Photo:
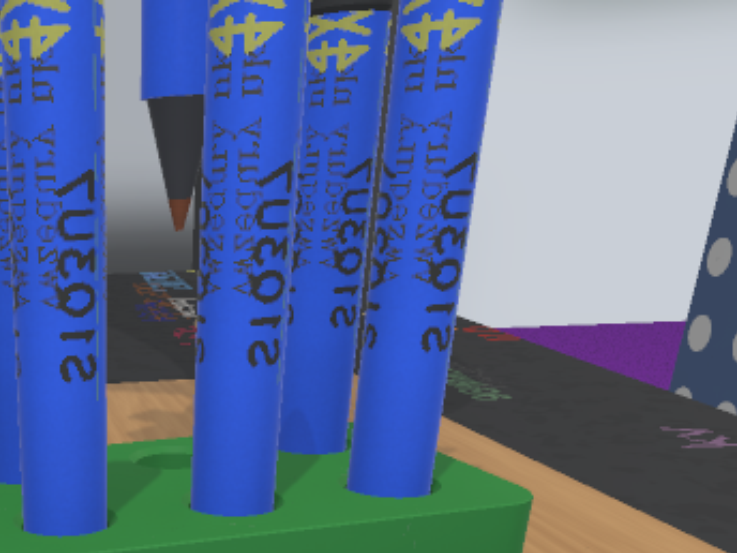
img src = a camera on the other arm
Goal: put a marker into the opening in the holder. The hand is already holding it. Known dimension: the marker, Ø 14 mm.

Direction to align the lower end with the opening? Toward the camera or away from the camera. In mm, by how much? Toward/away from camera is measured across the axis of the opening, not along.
0 mm
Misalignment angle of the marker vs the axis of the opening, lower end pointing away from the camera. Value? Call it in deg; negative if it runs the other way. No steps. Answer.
0
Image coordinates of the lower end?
[179, 230]
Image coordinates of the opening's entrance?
[172, 456]
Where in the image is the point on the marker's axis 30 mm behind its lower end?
[183, 34]
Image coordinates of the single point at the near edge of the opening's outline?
[172, 467]
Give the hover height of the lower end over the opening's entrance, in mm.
41 mm
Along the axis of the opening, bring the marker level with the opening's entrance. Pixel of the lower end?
[173, 456]
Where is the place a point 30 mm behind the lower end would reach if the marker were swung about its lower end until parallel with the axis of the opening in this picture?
[184, 34]
